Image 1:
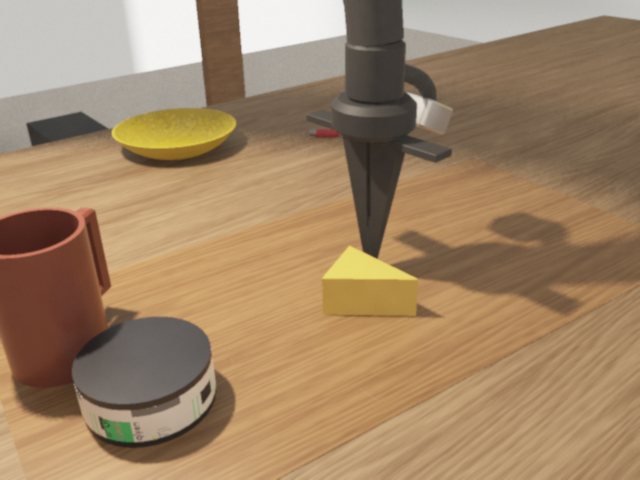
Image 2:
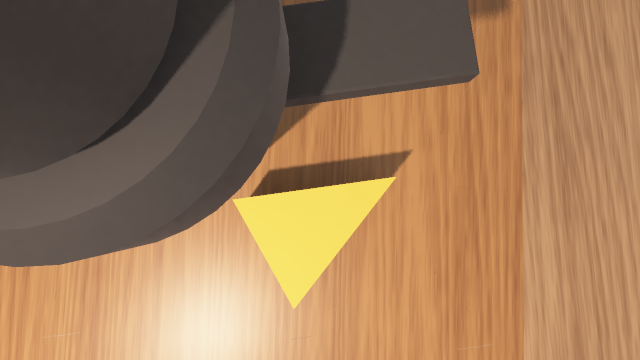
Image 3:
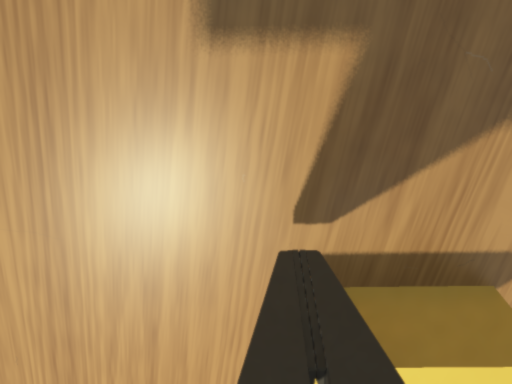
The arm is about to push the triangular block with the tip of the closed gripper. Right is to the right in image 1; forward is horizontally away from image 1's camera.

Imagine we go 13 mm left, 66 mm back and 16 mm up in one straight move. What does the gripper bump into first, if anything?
The triangular block
